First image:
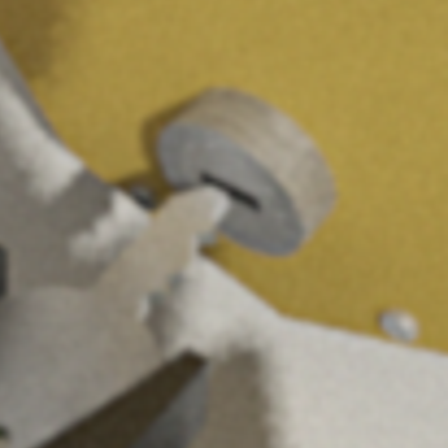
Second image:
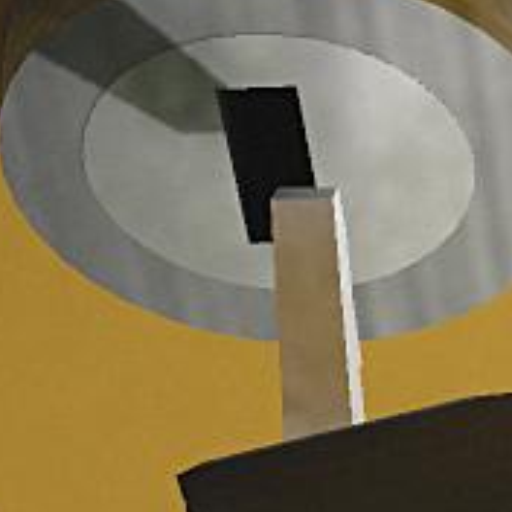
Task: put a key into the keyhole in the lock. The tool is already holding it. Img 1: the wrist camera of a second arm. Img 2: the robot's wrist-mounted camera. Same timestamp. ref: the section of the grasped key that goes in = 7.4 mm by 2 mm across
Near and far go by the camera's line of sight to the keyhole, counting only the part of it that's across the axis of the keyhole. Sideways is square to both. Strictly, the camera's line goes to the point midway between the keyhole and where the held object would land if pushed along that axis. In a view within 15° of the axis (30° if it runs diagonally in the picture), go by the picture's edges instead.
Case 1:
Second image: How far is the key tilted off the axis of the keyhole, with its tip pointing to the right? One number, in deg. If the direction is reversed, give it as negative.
0

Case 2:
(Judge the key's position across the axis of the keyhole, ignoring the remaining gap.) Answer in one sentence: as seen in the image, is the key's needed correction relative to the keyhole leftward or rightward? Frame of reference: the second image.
Its needed correction is leftward.
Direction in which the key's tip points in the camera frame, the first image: [0.58, -0.67, 0.47]
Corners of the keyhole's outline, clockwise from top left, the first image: (199, 168), (258, 197), (261, 213), (202, 184)
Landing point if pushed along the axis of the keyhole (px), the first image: (230, 184)
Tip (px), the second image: (311, 208)
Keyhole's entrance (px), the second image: (272, 166)
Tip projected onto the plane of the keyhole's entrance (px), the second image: (308, 168)
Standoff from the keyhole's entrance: 2.0 mm
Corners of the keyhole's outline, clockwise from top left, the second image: (215, 88), (296, 85), (327, 242), (249, 242)
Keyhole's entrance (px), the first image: (230, 191)
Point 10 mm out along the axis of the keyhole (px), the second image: (284, 384)
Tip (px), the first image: (219, 196)
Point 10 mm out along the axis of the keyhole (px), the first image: (175, 253)

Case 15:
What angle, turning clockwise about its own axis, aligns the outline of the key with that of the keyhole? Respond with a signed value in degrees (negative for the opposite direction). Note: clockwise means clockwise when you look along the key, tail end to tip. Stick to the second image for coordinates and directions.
0
